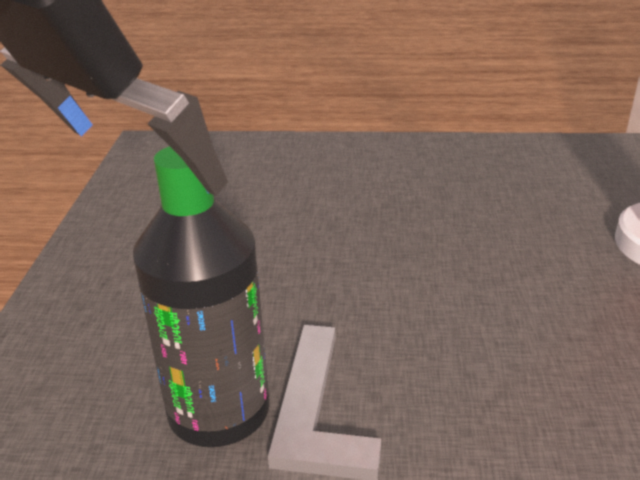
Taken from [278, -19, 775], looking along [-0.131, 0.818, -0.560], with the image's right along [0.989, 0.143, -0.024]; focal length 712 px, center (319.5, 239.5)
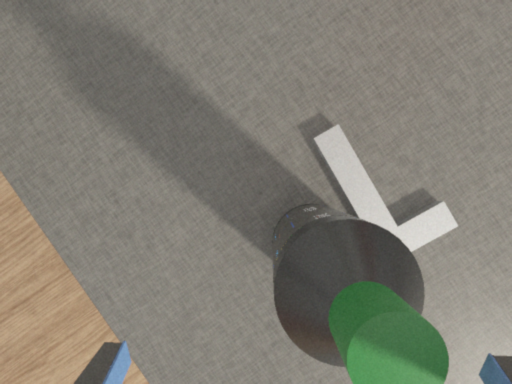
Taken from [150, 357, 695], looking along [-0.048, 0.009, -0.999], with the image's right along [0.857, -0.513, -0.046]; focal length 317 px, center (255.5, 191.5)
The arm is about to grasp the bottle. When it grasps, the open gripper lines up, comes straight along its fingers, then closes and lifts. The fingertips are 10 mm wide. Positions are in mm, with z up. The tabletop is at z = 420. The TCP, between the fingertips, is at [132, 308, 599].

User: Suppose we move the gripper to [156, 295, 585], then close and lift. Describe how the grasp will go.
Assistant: It's held firmly, and lifts cleanly.
